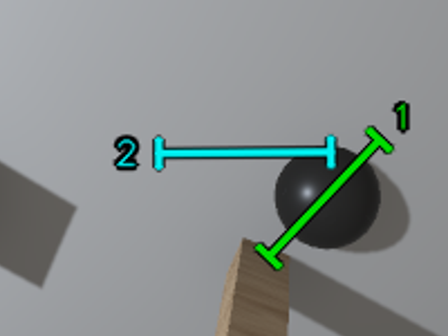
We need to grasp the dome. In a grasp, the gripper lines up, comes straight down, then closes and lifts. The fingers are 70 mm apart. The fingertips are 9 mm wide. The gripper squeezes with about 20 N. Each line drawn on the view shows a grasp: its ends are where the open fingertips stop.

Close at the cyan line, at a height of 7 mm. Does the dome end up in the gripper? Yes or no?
No
